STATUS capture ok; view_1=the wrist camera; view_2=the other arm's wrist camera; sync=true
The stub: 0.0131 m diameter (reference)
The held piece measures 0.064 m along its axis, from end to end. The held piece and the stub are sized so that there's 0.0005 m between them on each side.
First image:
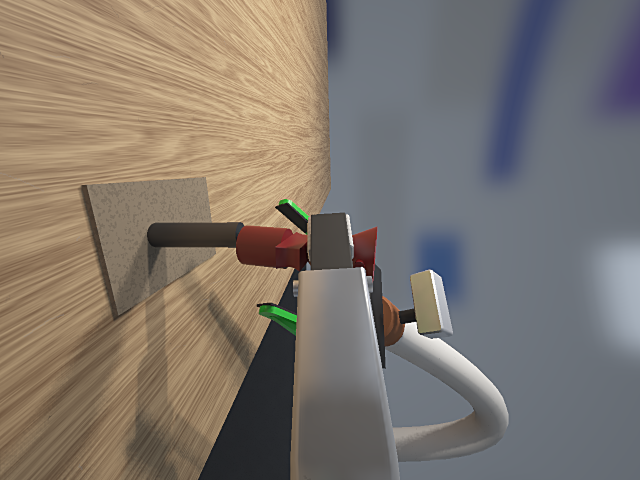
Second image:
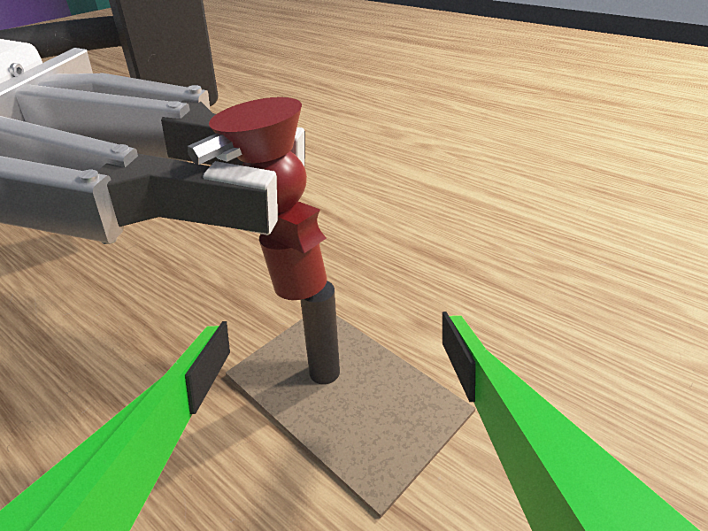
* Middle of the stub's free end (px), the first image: (241, 235)
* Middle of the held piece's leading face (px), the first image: (245, 244)
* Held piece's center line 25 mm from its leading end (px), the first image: (293, 249)
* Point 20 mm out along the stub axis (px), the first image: (279, 234)
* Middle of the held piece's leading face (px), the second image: (300, 283)
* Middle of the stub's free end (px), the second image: (316, 290)
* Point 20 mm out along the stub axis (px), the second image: (312, 246)
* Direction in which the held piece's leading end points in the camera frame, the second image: [0.15, 0.80, 0.58]
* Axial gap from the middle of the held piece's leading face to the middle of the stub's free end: 3.8 mm
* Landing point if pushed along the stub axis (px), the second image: (301, 291)
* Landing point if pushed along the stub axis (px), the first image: (238, 244)
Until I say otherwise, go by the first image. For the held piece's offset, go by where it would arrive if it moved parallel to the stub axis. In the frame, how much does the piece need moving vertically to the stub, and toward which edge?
5.0 mm, toward the top edge
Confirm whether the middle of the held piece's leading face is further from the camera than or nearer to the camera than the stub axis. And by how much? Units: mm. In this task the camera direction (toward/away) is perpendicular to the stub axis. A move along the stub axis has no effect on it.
Nearer, 2.8 mm
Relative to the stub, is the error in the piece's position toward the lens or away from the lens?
Toward the lens
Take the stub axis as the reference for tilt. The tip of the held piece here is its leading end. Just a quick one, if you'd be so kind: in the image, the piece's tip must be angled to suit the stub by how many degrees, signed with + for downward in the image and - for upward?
+5°
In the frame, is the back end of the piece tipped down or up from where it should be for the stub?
down
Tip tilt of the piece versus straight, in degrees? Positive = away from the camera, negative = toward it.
+6°
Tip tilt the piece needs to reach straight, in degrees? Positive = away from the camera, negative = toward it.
-6°
